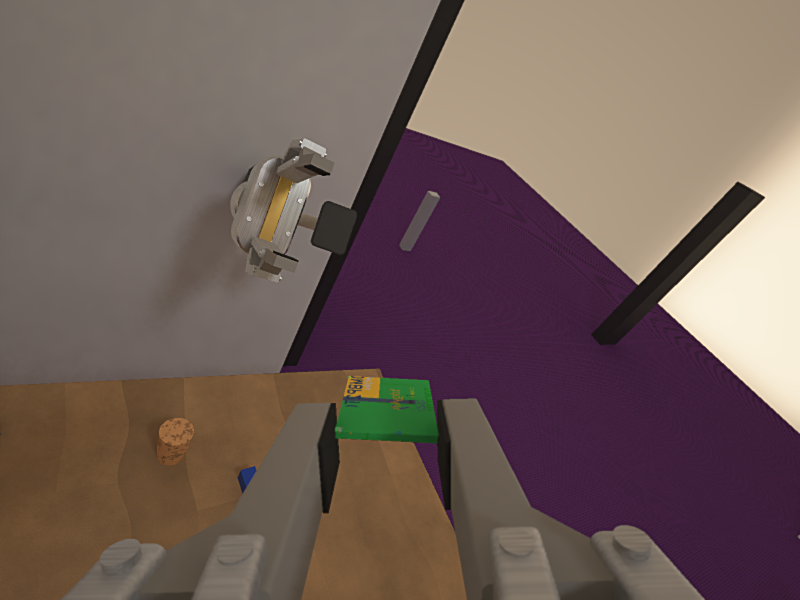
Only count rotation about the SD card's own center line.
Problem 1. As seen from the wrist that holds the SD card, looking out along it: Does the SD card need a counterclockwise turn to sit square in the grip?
yes
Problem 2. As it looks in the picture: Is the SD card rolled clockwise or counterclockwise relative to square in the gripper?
clockwise
